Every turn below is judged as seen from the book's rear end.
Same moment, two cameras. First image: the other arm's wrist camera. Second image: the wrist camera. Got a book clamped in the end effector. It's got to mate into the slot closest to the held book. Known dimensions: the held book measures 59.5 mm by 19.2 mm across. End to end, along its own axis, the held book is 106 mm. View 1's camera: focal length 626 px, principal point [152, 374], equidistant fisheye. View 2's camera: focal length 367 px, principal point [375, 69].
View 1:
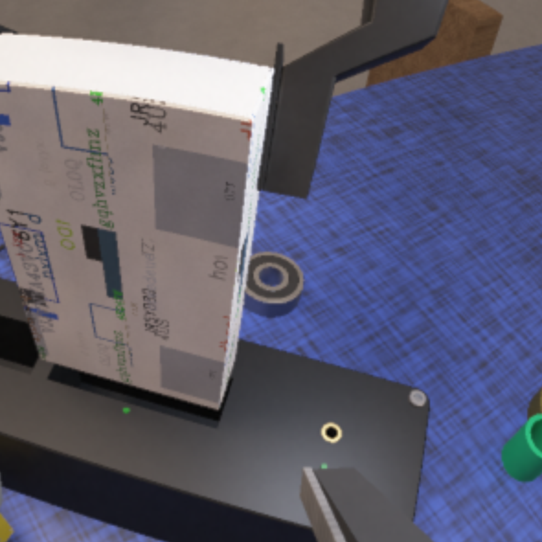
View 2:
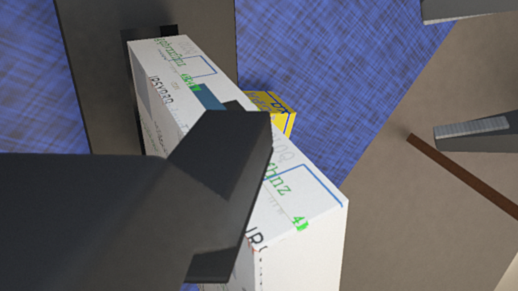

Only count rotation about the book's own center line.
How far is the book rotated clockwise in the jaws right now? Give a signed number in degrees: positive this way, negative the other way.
5

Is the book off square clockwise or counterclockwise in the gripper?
clockwise
